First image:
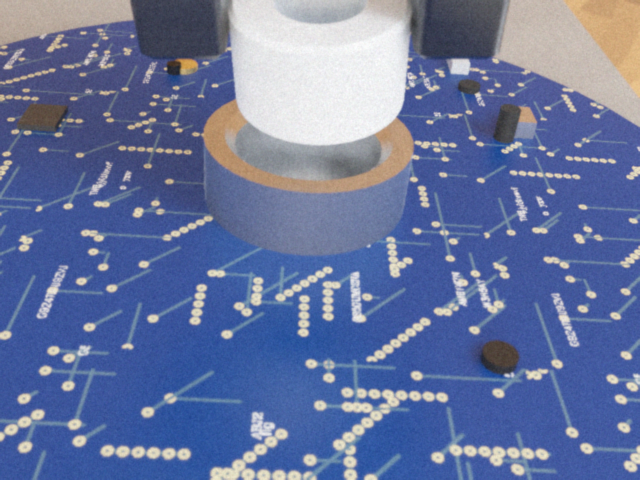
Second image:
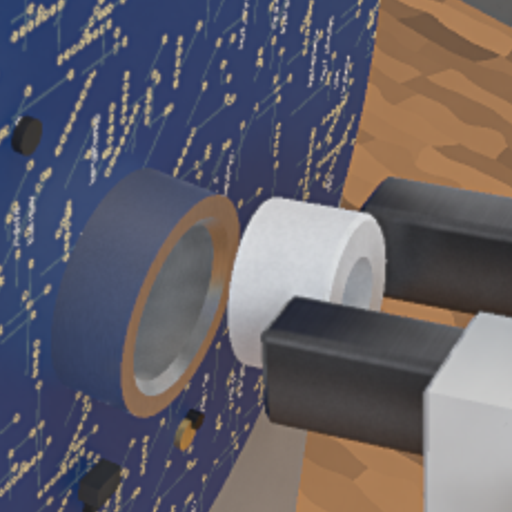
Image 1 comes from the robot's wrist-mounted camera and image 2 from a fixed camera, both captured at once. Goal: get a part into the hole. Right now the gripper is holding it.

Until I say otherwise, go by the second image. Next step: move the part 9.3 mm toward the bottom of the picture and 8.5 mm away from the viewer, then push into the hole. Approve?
No. Tilt the part's back end 10° toward the bottom of the picture and 2° away from the viewer, pivoting on its leading end. Then make that move, and slide it straight in.
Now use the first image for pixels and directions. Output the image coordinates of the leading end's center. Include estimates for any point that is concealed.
(319, 92)
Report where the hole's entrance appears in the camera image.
(309, 134)
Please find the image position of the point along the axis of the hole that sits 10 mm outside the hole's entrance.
(312, 88)
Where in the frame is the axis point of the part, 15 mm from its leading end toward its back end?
(319, 12)
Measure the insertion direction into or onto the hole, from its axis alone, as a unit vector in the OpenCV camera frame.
[-0.07, 0.80, 0.60]
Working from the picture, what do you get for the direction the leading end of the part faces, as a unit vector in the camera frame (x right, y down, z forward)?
[0.00, 0.69, 0.72]
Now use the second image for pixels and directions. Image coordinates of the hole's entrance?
(182, 307)
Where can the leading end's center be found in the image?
(263, 281)
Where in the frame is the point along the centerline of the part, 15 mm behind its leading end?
(344, 297)
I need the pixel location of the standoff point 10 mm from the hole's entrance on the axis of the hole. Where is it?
(231, 327)
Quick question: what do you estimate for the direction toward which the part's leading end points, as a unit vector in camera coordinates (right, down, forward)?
[-0.92, -0.21, 0.33]
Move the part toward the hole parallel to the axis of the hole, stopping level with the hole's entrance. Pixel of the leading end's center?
(185, 250)
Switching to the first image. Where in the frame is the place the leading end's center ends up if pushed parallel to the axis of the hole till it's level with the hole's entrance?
(313, 168)
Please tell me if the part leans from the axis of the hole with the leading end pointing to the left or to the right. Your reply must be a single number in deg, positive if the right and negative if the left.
+4
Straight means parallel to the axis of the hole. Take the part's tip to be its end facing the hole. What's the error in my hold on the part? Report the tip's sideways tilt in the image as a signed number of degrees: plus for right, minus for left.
4°
